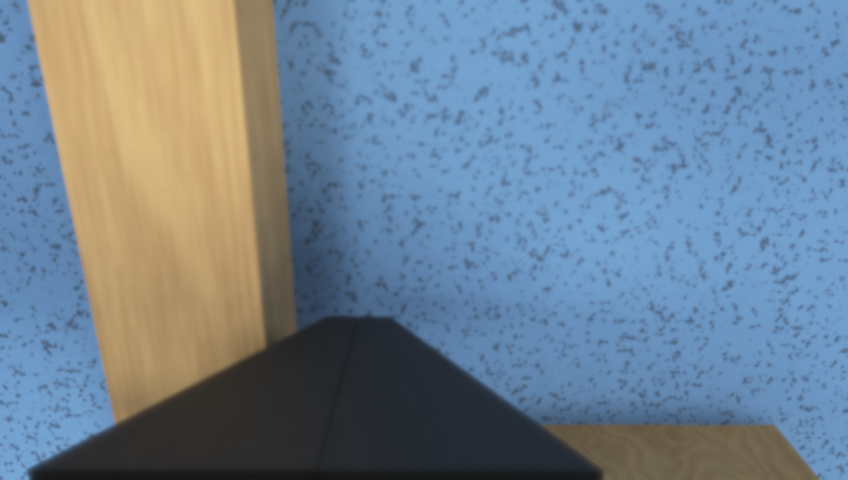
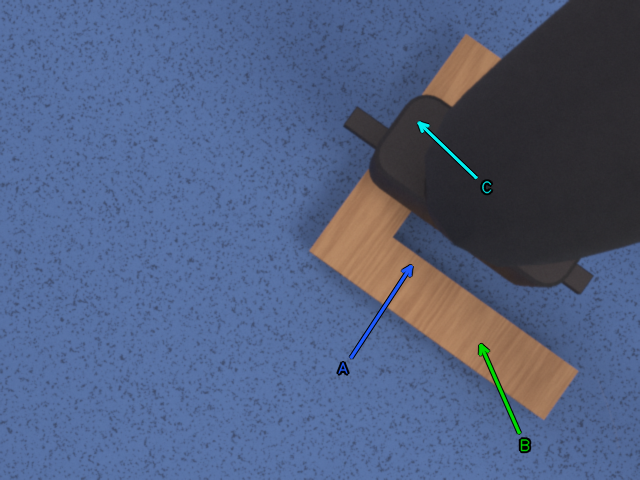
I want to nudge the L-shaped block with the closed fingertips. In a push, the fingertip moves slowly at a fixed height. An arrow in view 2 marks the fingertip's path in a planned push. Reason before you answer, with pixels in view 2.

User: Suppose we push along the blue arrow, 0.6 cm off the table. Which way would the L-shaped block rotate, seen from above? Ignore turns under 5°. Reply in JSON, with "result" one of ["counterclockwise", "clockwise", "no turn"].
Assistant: Center of mass: (434, 237)
Path: (351, 357) to (410, 266)
Looking along the push, its line passes 0.1 cm left of the center of mass.
That leaves almost no lever to turn it.
Answer: {"result": "no turn"}
